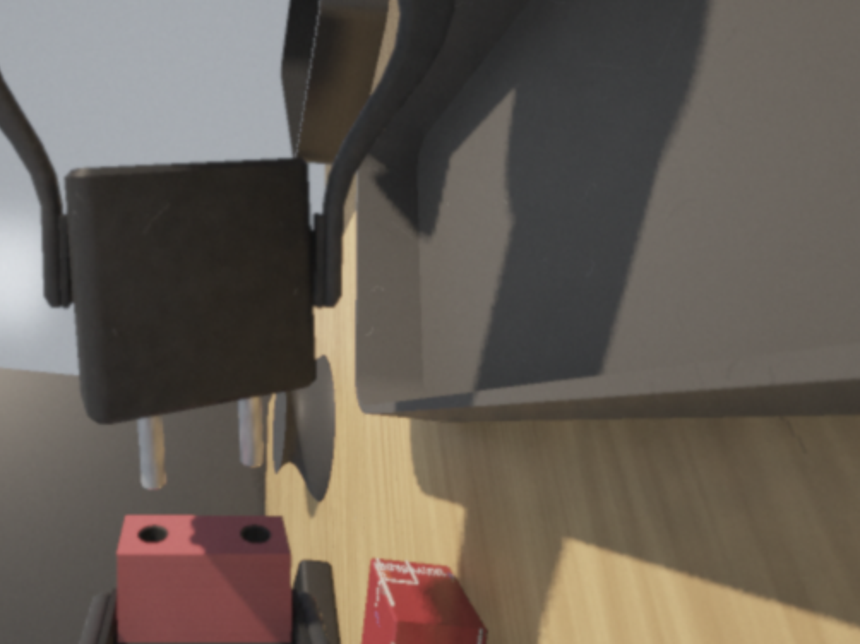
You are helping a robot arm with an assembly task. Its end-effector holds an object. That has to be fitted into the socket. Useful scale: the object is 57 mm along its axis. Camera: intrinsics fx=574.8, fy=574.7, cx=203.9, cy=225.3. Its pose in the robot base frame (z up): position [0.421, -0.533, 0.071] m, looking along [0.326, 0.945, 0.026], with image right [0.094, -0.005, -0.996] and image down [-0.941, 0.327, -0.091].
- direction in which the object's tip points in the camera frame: [0.06, 0.99, 0.09]

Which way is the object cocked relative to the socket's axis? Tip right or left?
right

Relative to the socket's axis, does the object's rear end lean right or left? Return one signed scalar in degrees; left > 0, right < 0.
3

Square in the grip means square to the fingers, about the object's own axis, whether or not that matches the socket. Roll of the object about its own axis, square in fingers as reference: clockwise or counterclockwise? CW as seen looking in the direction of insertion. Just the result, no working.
counterclockwise

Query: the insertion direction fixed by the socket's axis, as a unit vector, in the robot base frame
[-0.91, 0.40, -0.09]

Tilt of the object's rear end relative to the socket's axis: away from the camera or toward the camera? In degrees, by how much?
0 degrees
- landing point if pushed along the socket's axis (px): (204, 534)
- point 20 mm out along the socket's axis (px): (204, 429)
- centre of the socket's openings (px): (204, 533)

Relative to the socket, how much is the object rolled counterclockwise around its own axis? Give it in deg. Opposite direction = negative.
18

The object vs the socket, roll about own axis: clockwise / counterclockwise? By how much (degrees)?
counterclockwise, 18 degrees
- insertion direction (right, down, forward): [0.00, 1.00, 0.08]

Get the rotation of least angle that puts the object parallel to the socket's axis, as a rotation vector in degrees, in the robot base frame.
[1, 3, 0]
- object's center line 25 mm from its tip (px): (197, 340)

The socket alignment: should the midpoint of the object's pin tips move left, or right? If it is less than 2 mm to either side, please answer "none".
none

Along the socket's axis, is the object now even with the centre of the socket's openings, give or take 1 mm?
no

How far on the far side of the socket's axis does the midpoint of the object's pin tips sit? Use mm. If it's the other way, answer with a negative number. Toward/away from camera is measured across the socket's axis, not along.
-0.3

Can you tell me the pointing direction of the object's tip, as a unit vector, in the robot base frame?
[-0.90, 0.41, -0.14]
